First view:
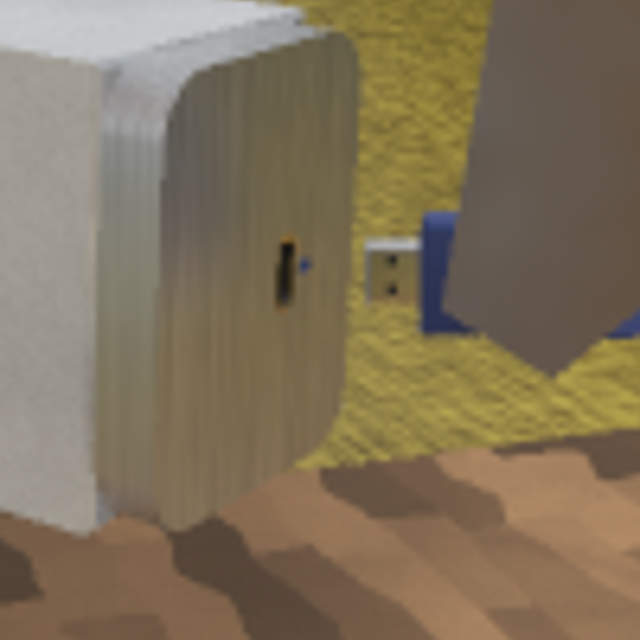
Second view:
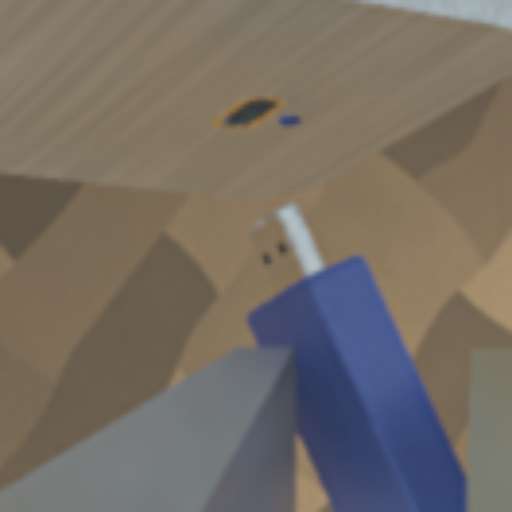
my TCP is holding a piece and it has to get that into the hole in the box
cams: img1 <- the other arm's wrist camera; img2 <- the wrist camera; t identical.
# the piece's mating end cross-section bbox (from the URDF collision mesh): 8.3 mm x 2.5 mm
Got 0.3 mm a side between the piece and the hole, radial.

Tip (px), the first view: [365, 271]
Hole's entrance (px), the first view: [285, 273]
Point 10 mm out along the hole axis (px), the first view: [353, 288]
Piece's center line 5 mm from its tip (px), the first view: [405, 272]
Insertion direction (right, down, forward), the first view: [-0.90, -0.18, 0.40]
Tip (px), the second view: [270, 217]
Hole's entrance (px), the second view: [248, 113]
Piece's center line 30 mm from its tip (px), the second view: [405, 509]
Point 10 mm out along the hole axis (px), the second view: [249, 212]
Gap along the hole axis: 0.0109 m
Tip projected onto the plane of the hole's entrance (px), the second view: [269, 108]
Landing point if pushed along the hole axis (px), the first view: [291, 255]
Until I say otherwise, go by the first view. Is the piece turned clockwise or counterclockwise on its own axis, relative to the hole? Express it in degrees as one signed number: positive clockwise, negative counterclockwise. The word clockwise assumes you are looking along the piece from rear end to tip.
-0.7
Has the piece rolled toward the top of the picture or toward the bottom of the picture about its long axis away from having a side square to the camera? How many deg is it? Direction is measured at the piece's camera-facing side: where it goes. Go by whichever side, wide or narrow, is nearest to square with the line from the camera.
Can't tell exactly from this view: somewhere between 5.0° up and 40.0° down. A closer look or another angle would help.
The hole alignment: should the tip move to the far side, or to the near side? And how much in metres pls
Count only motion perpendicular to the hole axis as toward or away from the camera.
Near side, 0.0005 m
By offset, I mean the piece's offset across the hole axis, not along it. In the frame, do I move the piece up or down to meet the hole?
down
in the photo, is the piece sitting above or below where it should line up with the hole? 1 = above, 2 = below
1
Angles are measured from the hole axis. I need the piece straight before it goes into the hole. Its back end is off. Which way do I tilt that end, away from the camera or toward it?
Toward the camera.
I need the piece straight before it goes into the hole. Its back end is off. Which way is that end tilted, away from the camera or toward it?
Away from the camera.
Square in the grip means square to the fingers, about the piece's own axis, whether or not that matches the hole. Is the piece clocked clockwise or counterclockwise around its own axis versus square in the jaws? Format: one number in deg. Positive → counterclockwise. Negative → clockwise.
-33.2
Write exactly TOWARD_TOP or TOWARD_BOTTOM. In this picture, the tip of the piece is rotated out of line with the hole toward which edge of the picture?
TOWARD_BOTTOM
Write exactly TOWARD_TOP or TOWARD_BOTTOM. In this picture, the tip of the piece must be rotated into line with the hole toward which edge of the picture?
TOWARD_TOP
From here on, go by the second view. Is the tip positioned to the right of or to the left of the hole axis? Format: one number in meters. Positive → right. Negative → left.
+0.0020
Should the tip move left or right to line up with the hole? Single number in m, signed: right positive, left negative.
-0.0020
